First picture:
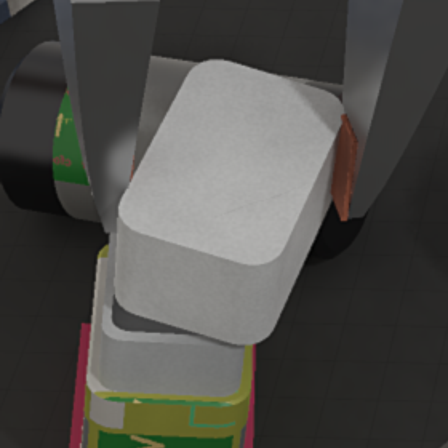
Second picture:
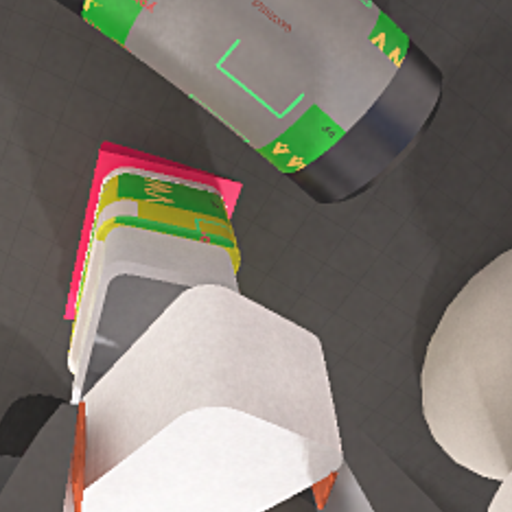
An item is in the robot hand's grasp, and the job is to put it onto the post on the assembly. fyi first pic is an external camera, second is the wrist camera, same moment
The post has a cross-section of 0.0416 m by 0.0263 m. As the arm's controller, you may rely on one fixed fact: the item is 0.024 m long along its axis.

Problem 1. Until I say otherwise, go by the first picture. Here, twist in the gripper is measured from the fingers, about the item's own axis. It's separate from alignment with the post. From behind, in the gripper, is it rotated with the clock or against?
with

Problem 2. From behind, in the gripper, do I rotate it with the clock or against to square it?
against

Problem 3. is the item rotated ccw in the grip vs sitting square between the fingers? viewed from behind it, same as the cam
no

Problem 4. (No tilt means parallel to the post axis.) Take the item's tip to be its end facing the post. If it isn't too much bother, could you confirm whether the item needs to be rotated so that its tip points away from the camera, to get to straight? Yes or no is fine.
No

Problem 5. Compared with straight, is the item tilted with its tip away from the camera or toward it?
It's tilted with its tip away from the camera.

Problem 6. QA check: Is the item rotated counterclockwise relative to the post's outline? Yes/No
No

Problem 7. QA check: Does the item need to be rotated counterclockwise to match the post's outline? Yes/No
Yes

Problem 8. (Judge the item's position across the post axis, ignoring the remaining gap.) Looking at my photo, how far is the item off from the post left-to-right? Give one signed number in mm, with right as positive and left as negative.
+8 mm

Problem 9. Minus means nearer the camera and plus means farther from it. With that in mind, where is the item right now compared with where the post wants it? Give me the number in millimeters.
+2 mm

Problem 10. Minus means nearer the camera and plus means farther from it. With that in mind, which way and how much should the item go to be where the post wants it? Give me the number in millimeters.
-2 mm

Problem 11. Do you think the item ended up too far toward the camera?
No
